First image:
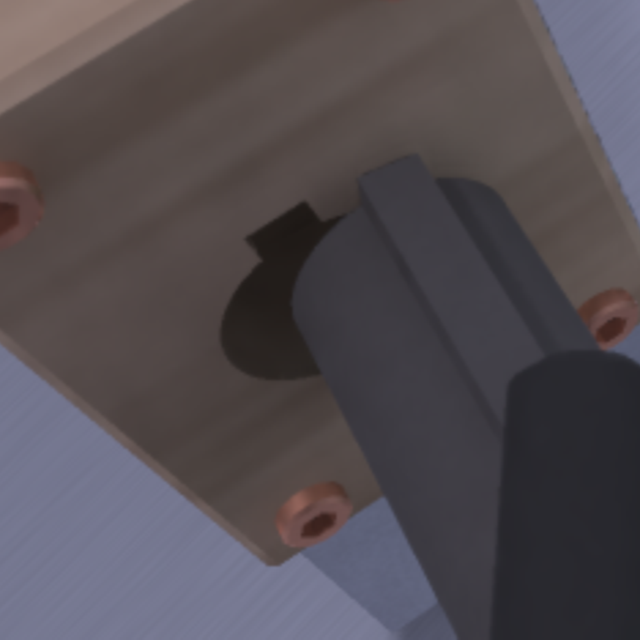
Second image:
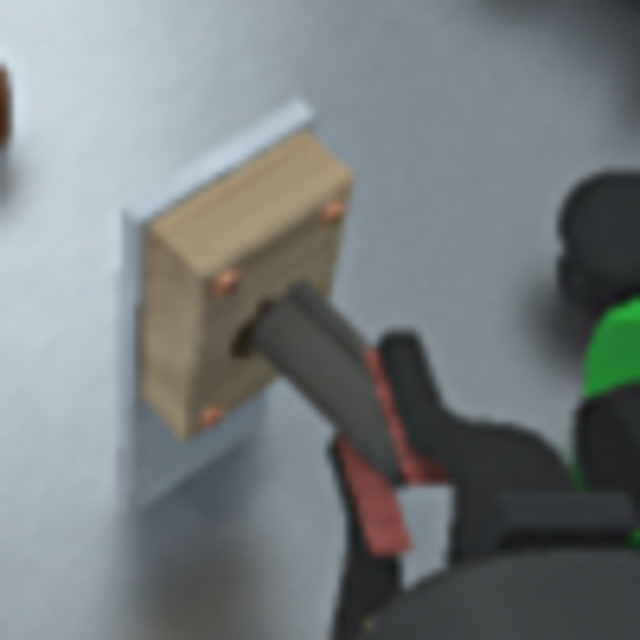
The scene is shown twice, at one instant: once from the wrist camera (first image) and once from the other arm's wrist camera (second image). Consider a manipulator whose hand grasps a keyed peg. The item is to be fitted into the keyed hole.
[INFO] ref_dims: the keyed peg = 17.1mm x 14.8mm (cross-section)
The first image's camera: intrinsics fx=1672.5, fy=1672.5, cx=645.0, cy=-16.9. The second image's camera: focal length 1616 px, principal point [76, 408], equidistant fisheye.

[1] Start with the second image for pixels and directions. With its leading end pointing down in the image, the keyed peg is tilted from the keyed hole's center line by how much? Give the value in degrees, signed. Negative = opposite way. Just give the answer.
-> 0
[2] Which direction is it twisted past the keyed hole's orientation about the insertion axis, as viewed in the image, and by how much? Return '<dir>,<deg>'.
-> clockwise,15
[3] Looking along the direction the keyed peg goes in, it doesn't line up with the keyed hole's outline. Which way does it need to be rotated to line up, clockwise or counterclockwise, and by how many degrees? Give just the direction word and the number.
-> counterclockwise 15
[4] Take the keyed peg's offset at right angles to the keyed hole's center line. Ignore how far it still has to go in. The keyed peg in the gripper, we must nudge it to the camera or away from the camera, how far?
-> To the camera, 1.9 mm.
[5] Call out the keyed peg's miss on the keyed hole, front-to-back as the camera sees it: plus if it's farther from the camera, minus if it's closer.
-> +1.9 mm
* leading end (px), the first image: [398, 257]
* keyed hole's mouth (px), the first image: [336, 296]
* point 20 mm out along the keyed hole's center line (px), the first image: [478, 557]
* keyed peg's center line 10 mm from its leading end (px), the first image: [468, 375]
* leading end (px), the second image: [280, 316]
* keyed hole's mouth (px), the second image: [260, 328]
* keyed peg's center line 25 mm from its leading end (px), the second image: [371, 407]
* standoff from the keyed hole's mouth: 0.2 mm
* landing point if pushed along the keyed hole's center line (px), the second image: [279, 315]
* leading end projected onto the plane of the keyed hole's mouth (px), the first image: [397, 254]
